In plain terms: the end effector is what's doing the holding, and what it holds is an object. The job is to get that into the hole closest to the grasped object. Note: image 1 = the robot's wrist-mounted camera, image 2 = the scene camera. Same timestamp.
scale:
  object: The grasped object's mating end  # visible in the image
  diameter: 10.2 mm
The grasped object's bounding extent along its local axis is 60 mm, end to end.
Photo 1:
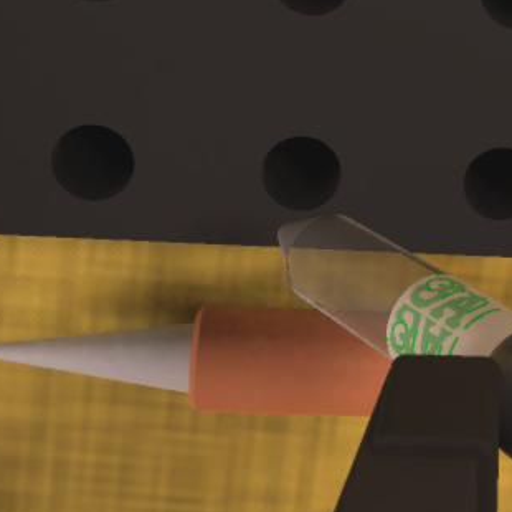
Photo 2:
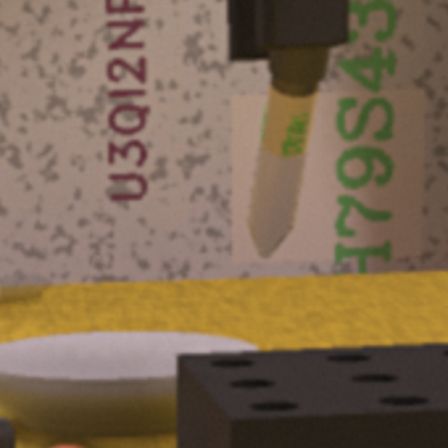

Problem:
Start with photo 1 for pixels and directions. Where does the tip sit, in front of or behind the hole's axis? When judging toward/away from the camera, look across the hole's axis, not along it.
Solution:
in front
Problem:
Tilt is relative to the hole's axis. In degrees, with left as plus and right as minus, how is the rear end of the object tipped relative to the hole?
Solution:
-31°
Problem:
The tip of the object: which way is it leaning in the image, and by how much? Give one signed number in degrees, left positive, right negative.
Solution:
31°
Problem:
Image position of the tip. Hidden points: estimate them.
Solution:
(287, 233)
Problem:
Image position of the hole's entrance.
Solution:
(301, 173)
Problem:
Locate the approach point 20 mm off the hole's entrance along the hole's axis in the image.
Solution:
(293, 228)
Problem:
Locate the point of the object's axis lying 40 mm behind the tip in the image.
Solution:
(492, 363)
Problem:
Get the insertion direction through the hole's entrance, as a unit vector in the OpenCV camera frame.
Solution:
[-0.11, -0.27, 0.96]
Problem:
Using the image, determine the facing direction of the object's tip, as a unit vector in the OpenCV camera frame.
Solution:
[-0.62, -0.21, 0.75]
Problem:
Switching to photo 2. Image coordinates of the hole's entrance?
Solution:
(251, 383)
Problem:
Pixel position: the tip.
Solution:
(264, 255)
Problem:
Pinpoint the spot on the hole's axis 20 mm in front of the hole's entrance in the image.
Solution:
(252, 293)
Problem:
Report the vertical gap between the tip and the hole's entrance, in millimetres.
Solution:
28.3 mm
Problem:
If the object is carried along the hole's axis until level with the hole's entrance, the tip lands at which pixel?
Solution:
(264, 383)
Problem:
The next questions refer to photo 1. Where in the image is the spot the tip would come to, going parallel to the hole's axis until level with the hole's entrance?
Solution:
(300, 154)
